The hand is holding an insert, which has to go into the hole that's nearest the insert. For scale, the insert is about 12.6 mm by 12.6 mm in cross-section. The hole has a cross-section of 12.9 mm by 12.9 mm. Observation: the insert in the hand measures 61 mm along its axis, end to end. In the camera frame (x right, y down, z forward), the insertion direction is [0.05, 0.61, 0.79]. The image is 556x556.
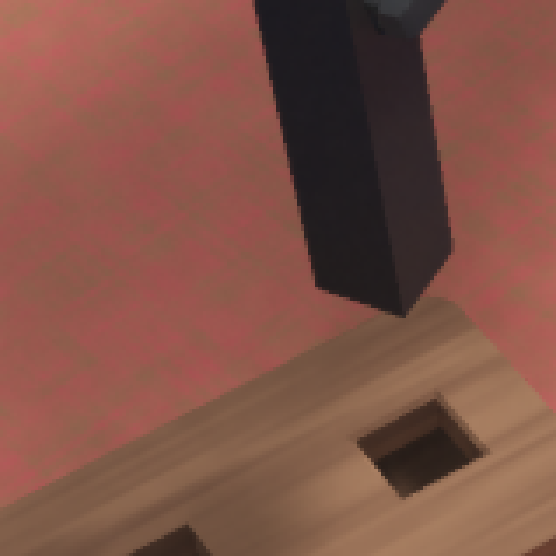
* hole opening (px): (418, 444)
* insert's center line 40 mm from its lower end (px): (338, 23)
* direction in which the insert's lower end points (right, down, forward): [0.04, 0.60, 0.80]
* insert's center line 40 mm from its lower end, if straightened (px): (335, 19)
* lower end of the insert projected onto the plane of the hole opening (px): (421, 451)
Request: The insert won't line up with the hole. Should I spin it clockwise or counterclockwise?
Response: Spin it 30° clockwise.
